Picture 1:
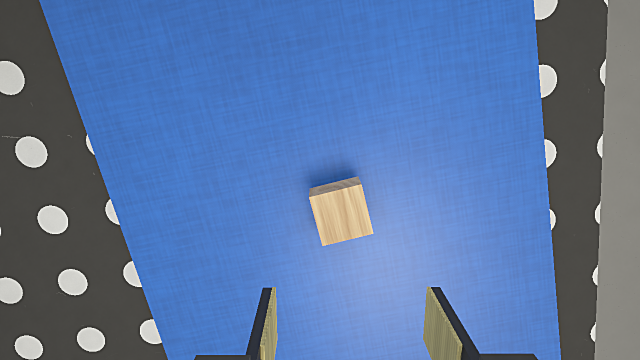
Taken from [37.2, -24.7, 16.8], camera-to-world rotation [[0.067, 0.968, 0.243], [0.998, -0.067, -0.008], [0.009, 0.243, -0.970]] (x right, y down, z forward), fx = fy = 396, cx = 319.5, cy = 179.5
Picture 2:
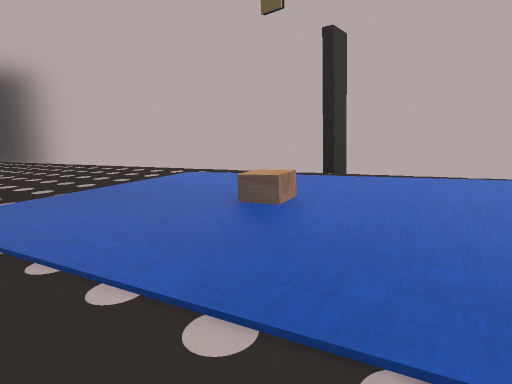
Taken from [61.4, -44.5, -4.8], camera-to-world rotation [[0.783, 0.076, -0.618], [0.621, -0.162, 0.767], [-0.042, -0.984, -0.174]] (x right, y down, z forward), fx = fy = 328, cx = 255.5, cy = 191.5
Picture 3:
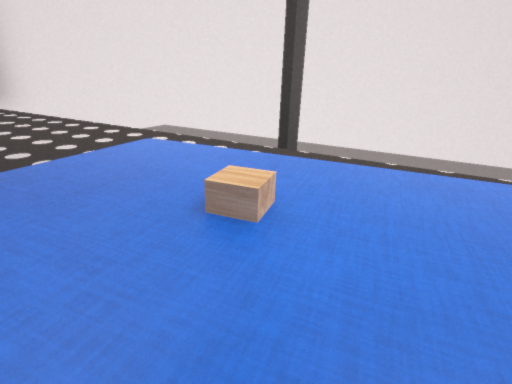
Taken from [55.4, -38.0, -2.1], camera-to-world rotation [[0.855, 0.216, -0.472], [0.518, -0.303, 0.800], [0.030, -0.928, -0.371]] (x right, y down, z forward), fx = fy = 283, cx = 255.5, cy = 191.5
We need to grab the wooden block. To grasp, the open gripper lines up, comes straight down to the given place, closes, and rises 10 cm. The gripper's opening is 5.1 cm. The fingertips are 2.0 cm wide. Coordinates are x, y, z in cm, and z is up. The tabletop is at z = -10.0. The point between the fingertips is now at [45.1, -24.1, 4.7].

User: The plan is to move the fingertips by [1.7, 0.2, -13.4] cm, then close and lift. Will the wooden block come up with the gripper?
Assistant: Yes
